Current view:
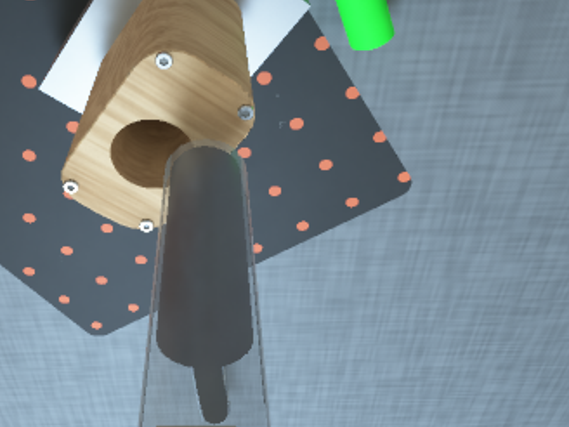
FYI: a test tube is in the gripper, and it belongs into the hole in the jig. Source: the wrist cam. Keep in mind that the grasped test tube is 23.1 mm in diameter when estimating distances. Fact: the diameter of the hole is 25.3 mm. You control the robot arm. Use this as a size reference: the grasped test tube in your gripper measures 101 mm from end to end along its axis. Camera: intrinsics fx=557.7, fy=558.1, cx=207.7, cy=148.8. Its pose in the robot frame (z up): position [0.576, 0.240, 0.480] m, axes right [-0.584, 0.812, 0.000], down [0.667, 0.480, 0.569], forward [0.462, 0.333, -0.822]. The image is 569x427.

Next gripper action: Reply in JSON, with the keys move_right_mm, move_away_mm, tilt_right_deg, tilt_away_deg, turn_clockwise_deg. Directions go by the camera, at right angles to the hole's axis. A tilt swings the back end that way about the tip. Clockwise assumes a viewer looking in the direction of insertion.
{"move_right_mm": -15.7, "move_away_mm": 2.2, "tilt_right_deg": 0, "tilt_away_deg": 0, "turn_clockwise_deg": 0}
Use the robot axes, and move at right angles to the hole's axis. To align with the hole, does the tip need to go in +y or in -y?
-y
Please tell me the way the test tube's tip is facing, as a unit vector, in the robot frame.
[0.00, 0.00, -1.00]
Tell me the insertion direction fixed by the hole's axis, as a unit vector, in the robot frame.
[0.00, 0.00, -1.00]
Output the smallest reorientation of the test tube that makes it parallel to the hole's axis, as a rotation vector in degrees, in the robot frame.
[0, 0, 0]
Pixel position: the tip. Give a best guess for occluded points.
(205, 171)
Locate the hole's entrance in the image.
(152, 155)
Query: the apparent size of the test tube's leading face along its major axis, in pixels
73 px
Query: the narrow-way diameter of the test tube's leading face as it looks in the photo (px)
58 px
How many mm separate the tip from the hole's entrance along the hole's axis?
8.7 mm
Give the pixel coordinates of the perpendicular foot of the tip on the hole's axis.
(150, 173)
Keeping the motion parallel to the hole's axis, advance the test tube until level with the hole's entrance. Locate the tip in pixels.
(205, 153)
